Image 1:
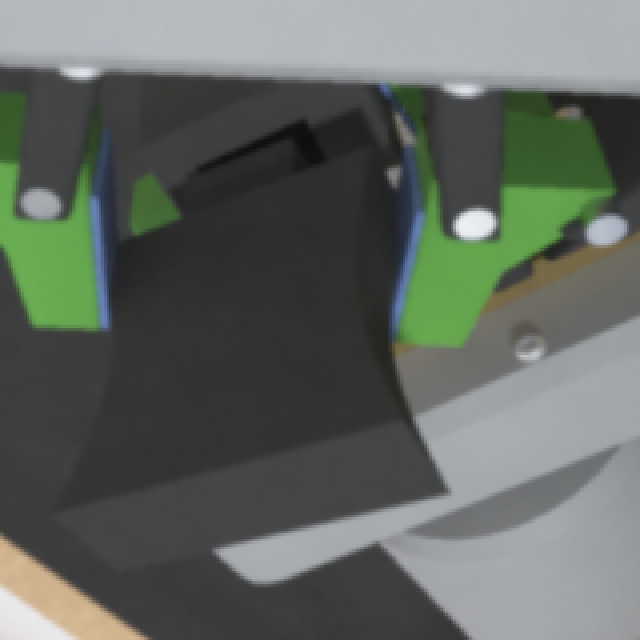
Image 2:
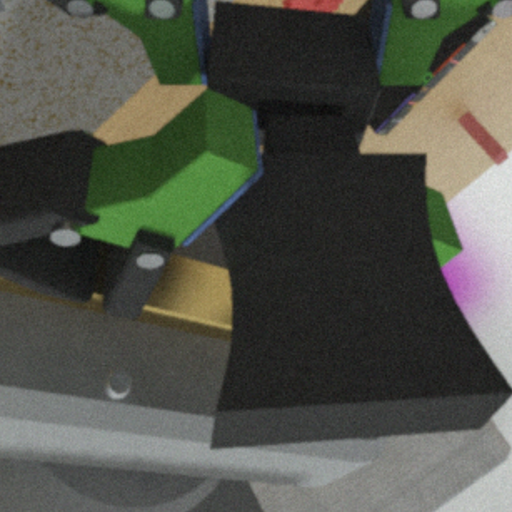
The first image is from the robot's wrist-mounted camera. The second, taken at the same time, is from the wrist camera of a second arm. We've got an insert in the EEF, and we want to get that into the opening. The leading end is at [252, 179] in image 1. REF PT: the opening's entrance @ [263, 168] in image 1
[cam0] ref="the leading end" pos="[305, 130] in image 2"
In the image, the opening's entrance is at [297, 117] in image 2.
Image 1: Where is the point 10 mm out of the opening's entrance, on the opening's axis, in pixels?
[267, 206]
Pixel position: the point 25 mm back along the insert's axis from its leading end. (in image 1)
[249, 302]
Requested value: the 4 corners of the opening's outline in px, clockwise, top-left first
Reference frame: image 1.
[195, 167], [304, 117], [332, 168], [225, 214]
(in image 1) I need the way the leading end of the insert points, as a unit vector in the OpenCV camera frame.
[0.04, -0.72, 0.69]
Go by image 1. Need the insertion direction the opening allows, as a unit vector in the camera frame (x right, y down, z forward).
[-0.01, -0.65, 0.76]
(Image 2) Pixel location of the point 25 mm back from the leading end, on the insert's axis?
[325, 234]
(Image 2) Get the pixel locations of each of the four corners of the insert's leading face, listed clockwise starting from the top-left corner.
[268, 115], [348, 116], [340, 144], [264, 144]
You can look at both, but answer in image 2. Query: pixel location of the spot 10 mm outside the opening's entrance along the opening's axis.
[299, 156]
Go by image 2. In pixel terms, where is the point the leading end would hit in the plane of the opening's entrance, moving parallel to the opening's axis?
[305, 120]
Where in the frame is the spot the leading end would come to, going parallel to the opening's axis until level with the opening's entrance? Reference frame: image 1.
[251, 169]
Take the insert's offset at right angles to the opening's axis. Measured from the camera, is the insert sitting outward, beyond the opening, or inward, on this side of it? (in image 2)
Outward
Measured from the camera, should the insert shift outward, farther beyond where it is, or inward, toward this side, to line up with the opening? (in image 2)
Inward
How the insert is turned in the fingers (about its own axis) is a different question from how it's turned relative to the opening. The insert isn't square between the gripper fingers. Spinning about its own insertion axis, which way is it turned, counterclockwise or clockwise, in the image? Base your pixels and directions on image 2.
counterclockwise
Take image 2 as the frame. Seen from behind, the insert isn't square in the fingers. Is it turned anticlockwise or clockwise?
anticlockwise
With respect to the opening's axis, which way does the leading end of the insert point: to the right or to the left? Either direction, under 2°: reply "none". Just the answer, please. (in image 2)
left
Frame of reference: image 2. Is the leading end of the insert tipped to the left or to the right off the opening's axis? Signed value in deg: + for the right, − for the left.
-6
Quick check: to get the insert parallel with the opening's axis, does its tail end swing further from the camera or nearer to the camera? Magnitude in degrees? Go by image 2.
3° further
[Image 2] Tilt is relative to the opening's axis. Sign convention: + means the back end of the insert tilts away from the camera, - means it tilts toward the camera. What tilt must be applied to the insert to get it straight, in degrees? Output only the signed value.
+3
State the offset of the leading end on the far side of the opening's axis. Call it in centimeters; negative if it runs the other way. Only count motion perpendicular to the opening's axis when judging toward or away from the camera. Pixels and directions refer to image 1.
0.00
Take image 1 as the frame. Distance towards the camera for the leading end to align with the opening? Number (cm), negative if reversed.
0.00
